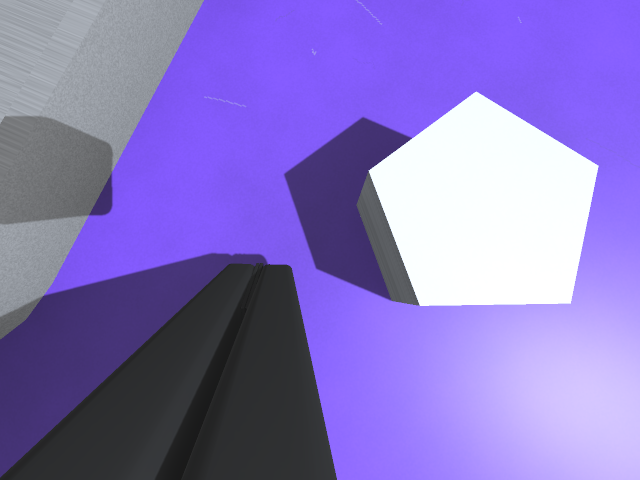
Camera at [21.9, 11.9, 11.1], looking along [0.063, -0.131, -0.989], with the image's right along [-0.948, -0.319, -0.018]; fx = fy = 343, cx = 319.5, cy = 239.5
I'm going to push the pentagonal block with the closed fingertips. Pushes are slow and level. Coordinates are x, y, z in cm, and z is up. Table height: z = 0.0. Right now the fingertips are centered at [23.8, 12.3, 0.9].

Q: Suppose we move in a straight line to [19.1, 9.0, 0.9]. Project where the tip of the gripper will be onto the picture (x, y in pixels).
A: [447, 226]

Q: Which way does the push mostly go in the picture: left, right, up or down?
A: right

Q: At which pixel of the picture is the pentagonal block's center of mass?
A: [458, 219]

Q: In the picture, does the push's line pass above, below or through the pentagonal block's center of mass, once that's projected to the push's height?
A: Through it

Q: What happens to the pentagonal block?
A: It slides along with almost no turn.
